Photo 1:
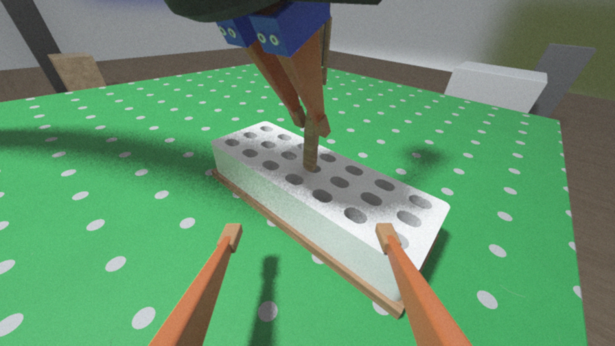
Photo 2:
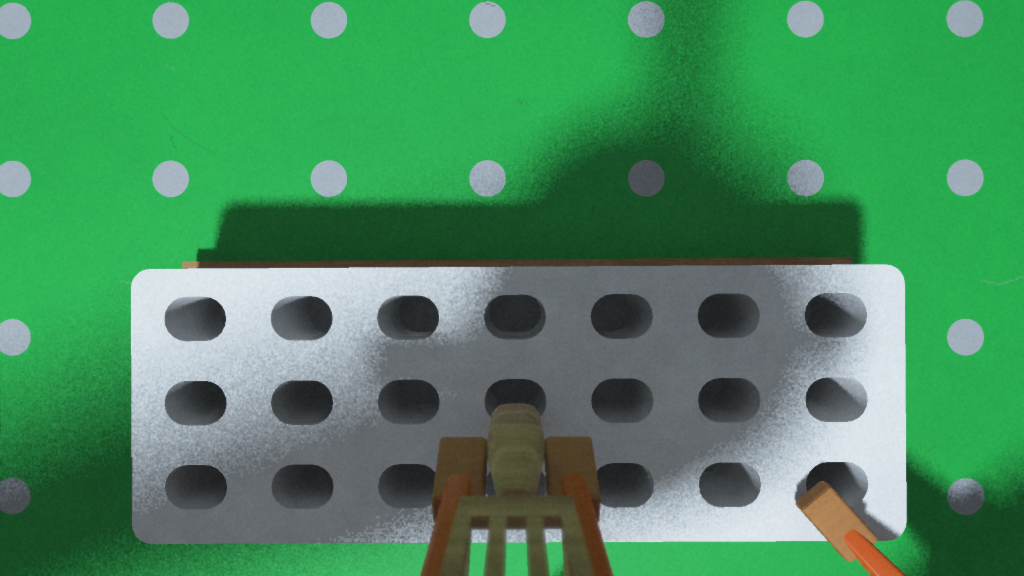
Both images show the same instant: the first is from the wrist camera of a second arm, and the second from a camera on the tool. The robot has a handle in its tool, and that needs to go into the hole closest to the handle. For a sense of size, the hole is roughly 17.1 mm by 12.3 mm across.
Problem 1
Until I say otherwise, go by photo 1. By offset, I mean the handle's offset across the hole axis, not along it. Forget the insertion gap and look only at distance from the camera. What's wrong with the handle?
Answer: Too close to the camera.
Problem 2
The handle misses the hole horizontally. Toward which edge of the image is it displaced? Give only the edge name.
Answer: left
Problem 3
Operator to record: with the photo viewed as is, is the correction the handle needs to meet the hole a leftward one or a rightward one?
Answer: Rightward
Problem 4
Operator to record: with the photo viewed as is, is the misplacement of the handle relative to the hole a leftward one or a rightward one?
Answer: Leftward
